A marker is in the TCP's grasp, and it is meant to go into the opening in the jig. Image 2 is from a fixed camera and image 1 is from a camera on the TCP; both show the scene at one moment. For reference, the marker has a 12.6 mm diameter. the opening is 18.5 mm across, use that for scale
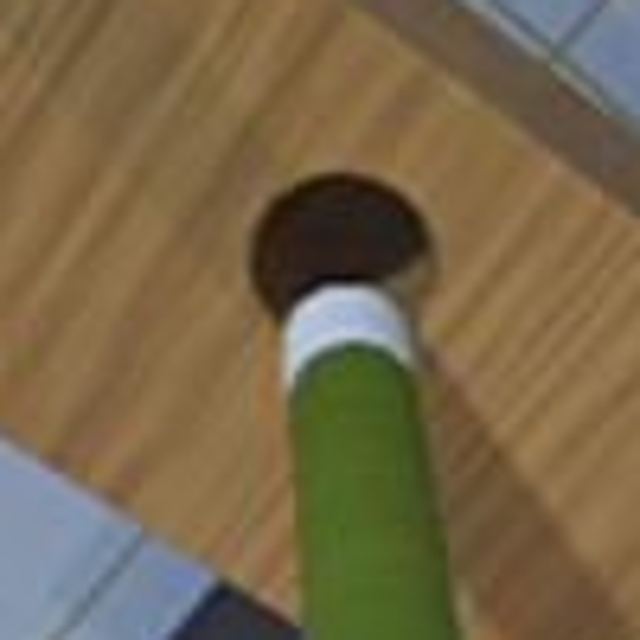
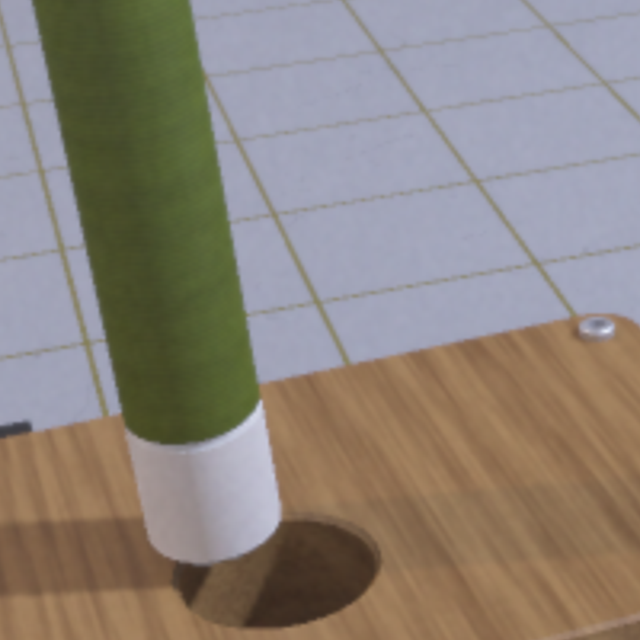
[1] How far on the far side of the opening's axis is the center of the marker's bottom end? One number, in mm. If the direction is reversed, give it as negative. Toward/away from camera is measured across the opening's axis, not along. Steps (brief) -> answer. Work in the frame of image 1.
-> Image 1: leading end at (346, 343), opening at (343, 267)
Image 2: leading end at (216, 529), opening at (277, 568)
Let g be the gap along the axis, d the offset away from image 1's camera, and s the offset to the right in image 1
s ≈ 1.0 mm
In image 1 it looks 7.2 mm out along the axis: 0.37 g + 0.93 d - 0.01 s = 7.2
In image 2 it looks 4.4 mm out along the axis: 0.84 g + 0.41 d - 0.36 s = 4.4
Solving: g = 2.3 mm, d = 6.8 mm
Answer: 6.8
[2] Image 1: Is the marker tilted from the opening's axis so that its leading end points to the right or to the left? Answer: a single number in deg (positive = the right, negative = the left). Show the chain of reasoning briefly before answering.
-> Leading end at (346, 343)
50 mm back along its center line: (375, 581)
If it were straight, that would be at (324, 589)
The difference has a component of 49.9 px to the right
At about 12.17 px/mm, that's 49.9 / 12.17 = 4.1 mm
Its back end leans asin(4.1 / 50) = 5° that way, so its leading end points to the left
Answer: -5
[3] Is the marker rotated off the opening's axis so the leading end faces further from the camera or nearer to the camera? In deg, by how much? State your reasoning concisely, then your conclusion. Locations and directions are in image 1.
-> Leading end at (346, 343)
50 mm back along its center line: (375, 581)
If it were straight, that would be at (324, 589)
The difference has a component of 11.5 px nearer to the camera
At about 10.69 px/mm, that's 11.5 / 10.69 = 1.1 mm
Its back end leans asin(1.1 / 50) = 1° that way, so its leading end points further from the camera
Answer: further, 1°
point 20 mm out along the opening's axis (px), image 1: (335, 350)
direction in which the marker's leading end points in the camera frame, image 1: [-0.08, -0.58, 0.81]
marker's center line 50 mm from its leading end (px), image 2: (120, 47)
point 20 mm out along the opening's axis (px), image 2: (254, 381)
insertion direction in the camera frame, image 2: [0.05, 0.89, 0.44]
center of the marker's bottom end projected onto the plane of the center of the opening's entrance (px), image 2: (218, 549)
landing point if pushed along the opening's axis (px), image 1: (347, 334)
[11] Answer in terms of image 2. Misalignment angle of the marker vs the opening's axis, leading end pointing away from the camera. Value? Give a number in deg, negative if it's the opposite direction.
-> 4
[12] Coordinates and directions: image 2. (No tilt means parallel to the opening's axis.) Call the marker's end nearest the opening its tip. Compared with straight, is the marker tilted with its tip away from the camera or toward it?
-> It's tilted with its tip away from the camera.
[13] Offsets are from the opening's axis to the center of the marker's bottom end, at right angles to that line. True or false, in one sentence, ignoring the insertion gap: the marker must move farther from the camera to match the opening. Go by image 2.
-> False, it must not move farther from the camera.
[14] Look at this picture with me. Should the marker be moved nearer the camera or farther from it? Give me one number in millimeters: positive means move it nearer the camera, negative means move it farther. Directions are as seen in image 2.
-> +4.7 mm
